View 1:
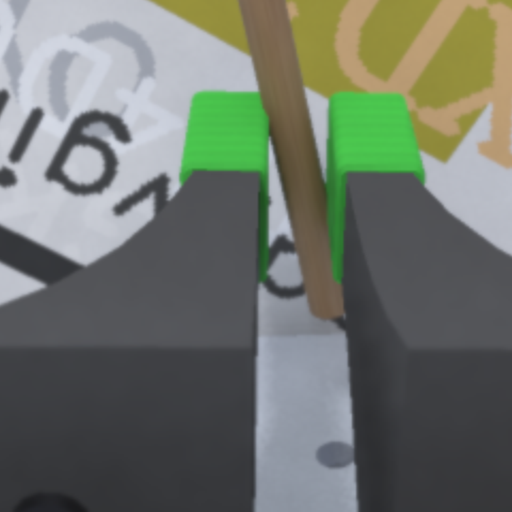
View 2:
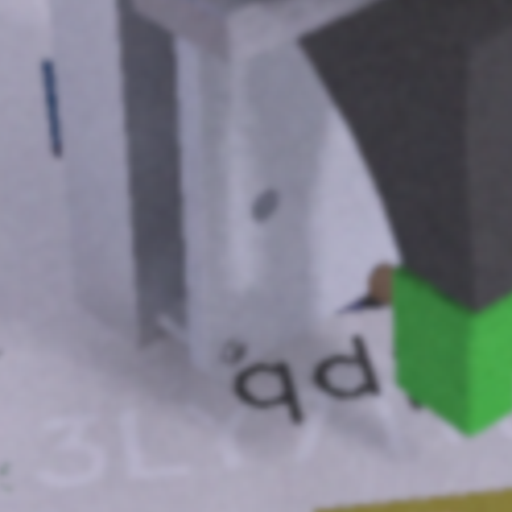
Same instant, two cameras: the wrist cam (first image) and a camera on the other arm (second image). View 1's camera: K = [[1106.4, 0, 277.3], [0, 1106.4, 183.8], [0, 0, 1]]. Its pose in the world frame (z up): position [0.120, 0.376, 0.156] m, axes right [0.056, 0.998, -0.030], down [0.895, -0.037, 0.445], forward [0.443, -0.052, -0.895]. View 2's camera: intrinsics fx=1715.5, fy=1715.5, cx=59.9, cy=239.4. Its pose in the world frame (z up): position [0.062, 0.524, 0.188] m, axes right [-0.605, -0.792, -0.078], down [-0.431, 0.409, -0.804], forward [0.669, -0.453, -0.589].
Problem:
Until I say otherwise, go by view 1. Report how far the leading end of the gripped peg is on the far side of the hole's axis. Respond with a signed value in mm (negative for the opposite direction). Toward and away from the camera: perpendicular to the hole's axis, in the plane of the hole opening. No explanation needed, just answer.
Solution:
0.6
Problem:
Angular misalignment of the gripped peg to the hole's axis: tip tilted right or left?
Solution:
right
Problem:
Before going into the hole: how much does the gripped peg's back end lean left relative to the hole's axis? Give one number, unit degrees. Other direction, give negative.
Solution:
9
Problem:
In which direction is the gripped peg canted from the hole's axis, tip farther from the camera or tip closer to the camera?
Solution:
closer
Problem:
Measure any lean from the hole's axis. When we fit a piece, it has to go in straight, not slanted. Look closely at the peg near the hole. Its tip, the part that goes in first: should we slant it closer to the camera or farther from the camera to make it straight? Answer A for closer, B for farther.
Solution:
B
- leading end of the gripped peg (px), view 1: (331, 311)
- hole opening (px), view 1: (335, 454)
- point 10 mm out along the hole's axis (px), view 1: (333, 397)
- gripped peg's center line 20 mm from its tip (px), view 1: (300, 175)
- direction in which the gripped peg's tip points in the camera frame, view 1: [0.21, 0.90, 0.38]
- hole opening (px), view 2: (265, 205)
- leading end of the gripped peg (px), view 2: (374, 276)
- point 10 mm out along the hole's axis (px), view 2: (310, 233)
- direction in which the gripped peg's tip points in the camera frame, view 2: [-0.72, -0.41, 0.56]
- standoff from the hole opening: 23.7 mm
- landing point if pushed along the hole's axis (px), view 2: (264, 209)
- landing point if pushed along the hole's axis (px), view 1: (336, 452)
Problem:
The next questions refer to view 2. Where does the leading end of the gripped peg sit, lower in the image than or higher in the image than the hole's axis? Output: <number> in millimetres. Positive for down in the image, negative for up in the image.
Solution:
0.5
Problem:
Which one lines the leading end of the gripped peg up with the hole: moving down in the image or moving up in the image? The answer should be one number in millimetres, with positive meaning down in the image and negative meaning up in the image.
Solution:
-0.5
